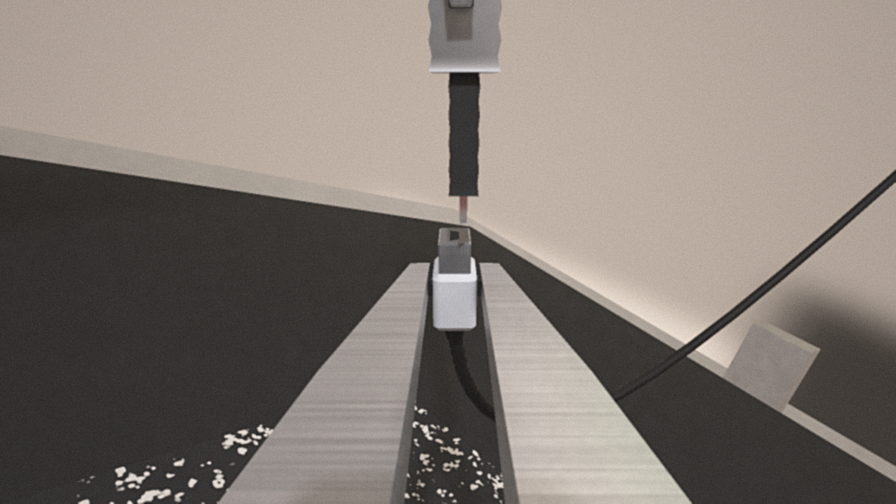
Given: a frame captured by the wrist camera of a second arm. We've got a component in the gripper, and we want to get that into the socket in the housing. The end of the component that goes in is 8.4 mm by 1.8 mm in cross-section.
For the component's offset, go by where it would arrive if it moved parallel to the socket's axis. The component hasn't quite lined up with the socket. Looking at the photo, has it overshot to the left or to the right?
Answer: It has overshot to the right.
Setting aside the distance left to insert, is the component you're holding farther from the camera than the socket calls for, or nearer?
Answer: Nearer
